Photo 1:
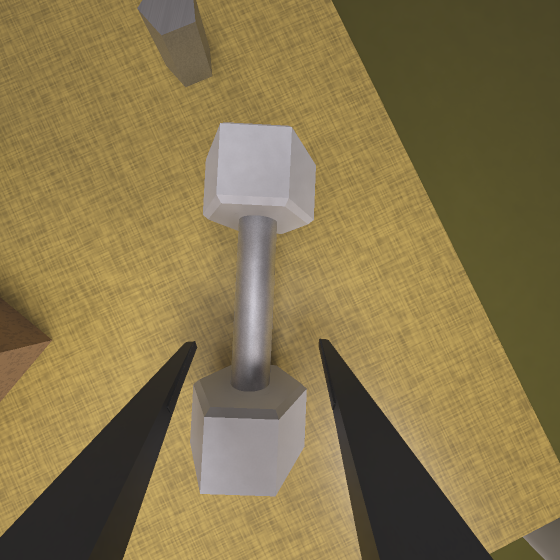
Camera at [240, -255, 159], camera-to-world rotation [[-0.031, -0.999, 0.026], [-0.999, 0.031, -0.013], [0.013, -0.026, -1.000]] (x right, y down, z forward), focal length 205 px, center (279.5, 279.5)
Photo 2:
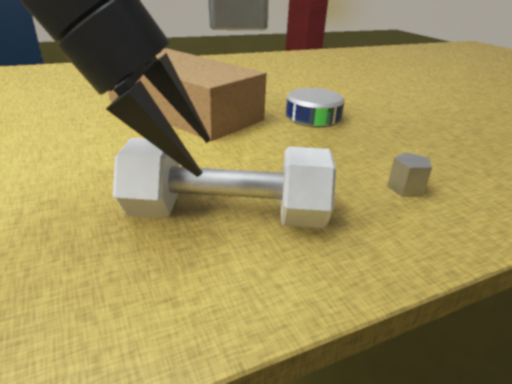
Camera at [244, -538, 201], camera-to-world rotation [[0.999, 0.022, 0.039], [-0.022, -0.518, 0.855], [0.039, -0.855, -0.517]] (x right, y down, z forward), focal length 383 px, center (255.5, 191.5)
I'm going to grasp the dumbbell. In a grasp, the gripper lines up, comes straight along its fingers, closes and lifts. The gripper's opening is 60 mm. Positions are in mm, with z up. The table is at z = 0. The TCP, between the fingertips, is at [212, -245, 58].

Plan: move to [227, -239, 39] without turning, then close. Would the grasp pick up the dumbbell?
No.

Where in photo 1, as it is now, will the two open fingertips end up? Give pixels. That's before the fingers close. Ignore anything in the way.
[198, 309] and [301, 307]

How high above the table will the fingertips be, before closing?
39 mm
